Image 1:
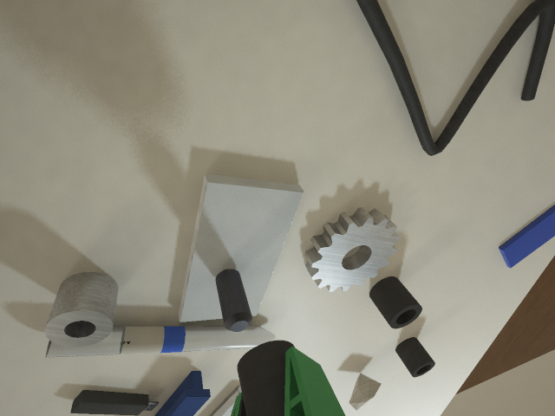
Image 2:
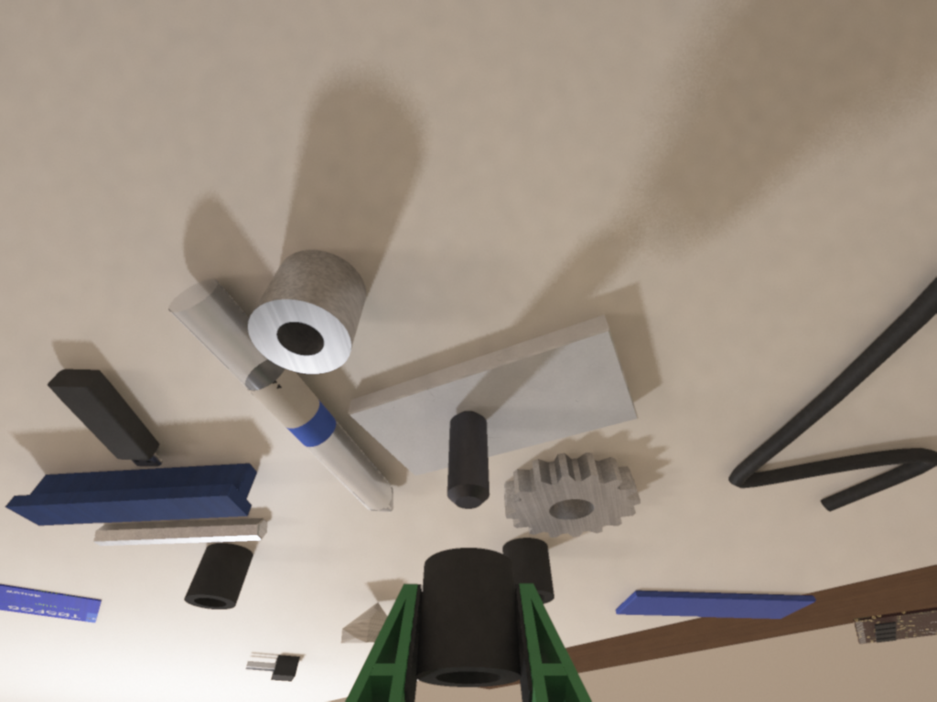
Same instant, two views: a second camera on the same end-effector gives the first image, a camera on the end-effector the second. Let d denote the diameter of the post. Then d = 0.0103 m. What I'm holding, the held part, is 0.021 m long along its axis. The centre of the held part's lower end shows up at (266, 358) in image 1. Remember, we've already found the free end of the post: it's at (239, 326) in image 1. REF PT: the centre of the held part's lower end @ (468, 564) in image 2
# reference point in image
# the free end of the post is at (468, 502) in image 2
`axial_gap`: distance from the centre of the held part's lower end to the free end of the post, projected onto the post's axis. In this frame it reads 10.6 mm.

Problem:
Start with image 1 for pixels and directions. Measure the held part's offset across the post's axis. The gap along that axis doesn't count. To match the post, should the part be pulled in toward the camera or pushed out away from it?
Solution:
Pulled in
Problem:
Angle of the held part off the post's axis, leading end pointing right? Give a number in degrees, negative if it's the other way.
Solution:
0
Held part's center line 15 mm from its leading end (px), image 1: (280, 405)
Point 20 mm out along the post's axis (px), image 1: (253, 384)
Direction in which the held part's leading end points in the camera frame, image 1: [-0.31, -0.55, 0.77]
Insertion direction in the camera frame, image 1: [-0.31, -0.55, 0.77]
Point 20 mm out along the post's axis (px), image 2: (468, 596)
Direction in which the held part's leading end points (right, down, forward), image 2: [0.00, -0.69, 0.72]
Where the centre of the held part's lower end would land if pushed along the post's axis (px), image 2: (468, 520)
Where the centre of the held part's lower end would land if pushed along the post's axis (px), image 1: (258, 330)
